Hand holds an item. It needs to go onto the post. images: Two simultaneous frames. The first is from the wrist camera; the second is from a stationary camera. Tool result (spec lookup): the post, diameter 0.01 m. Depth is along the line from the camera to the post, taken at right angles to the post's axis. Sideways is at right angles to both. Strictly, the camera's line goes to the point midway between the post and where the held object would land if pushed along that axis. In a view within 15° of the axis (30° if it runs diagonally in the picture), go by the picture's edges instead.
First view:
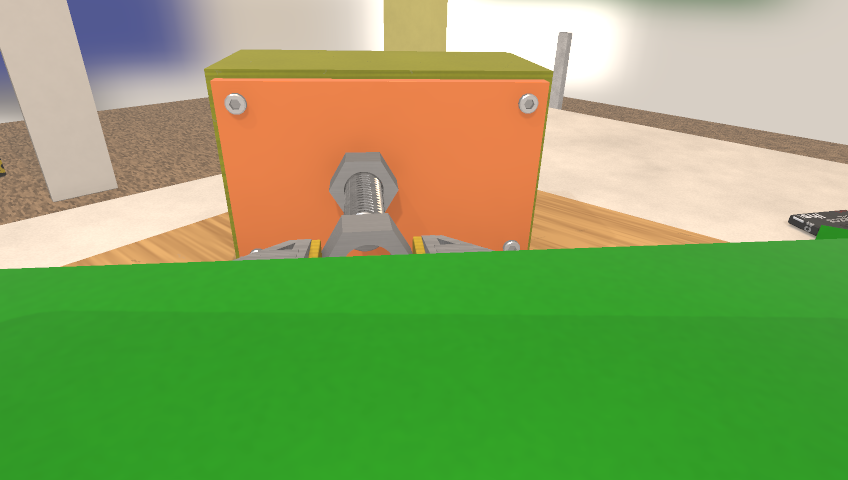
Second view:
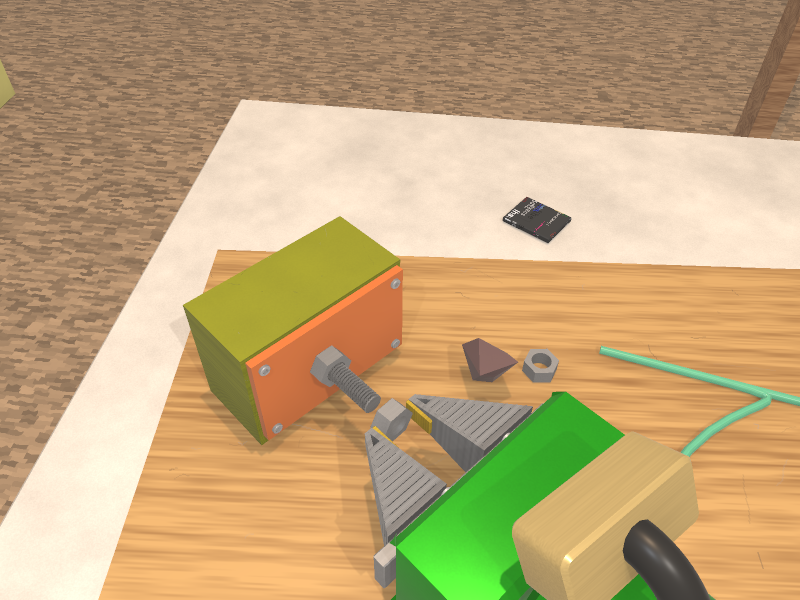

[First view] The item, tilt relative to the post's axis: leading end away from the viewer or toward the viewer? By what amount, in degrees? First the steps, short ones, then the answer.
If it were straight, the item would be seen about 28° from end-on
It's seen about 27° from end-on
Its tail end leans 28 - 27 = 1° toward the viewer, so its leading end points away from the viewer
Answer: 1° away
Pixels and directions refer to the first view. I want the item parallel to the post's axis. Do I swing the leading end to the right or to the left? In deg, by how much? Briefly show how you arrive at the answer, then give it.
Leading end at [366, 249]
10 mm back along its center line: [369, 273]
If it were straight, that would be at [366, 273]
The difference has a component of 2.7 px to the right
At about 5.31 px/mm, that's 2.7 / 5.31 = 0.5 mm
Its tail end leans asin(0.5 / 10) = 3° that way, so its leading end points to the left
Answer: 3° right
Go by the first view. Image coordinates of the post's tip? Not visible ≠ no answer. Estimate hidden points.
[365, 232]
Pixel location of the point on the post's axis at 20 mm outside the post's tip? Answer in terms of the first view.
[366, 280]
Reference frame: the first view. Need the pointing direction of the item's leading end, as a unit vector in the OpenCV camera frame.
[-0.17, -0.44, 0.88]
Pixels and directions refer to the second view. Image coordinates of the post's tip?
[373, 404]
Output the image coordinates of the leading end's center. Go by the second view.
[384, 414]
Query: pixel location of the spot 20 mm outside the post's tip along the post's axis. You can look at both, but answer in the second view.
[404, 432]
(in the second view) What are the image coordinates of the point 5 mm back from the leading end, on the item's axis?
[392, 421]
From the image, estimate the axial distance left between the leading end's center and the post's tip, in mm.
7.4
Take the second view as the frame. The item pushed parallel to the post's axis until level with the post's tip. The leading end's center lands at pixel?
[373, 404]
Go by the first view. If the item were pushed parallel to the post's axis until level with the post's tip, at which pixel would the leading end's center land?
[365, 233]
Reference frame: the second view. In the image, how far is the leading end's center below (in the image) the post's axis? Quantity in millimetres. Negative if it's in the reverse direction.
-0.1
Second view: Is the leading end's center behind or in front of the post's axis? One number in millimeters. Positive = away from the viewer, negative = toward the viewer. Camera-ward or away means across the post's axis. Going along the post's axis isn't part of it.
0.2
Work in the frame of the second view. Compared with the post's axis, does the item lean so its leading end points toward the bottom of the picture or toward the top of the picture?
down
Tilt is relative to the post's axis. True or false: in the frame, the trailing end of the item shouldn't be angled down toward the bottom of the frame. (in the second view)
False
